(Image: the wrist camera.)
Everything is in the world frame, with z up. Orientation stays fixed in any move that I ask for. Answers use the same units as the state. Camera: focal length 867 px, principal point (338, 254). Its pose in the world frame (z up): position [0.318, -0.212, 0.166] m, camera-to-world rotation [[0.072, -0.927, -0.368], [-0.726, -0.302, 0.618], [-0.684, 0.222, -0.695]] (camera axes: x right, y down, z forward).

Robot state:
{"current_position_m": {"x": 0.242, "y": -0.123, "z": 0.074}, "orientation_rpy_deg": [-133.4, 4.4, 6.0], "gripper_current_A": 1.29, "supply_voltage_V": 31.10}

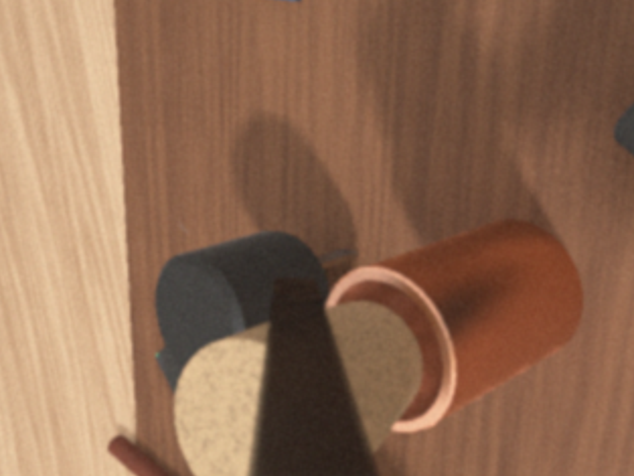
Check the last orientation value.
[-133.4, 4.4, 6.0]
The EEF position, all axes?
{"x": 0.242, "y": -0.123, "z": 0.074}
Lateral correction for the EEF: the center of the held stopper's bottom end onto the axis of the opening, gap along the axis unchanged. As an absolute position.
{"x": 0.242, "y": -0.123, "z": 0.074}
